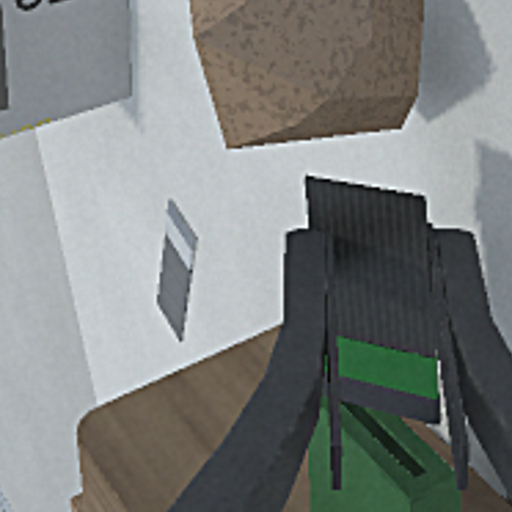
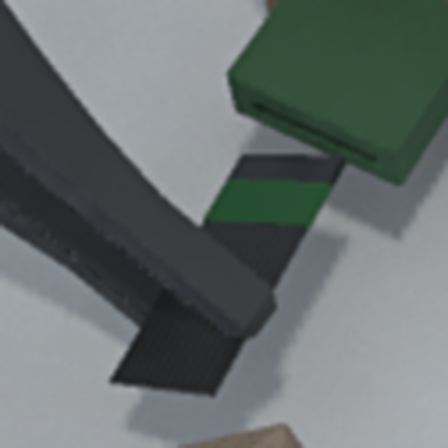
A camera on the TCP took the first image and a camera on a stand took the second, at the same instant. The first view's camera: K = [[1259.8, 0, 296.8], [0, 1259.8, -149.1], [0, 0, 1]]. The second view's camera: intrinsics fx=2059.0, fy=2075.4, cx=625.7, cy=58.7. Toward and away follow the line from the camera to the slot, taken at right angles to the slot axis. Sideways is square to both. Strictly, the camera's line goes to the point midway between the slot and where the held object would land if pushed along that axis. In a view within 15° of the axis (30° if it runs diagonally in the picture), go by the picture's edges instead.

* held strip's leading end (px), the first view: (381, 408)
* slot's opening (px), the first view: (379, 431)
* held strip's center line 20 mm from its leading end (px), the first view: (370, 275)
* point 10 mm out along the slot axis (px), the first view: (378, 370)
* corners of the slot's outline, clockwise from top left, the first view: (337, 396), (348, 391), (426, 469), (414, 476)
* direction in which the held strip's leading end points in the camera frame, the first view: [0.08, 0.97, 0.23]
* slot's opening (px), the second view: (312, 132)
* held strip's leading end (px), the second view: (293, 157)
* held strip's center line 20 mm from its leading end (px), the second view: (214, 294)
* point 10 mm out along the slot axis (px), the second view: (268, 196)
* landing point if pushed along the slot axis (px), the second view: (310, 132)
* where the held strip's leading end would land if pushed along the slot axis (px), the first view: (381, 432)
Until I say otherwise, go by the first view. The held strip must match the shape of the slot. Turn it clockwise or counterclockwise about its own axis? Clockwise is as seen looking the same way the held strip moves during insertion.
clockwise
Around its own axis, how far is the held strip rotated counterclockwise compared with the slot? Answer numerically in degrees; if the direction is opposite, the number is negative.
30
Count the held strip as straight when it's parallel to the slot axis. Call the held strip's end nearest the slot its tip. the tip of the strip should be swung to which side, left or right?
left
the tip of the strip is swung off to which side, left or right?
right
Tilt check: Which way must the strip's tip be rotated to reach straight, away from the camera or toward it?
The tip must be rotated 4° away from the camera.
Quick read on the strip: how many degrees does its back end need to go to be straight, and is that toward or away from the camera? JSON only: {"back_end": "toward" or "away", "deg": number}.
{"back_end": "toward", "deg": 4}
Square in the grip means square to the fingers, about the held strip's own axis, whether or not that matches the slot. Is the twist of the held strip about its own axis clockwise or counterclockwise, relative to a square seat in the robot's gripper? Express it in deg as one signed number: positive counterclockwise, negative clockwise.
-27
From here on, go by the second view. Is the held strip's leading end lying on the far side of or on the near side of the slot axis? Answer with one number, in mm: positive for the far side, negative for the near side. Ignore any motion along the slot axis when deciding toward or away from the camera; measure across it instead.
0
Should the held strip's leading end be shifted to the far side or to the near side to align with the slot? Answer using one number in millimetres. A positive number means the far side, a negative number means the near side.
0
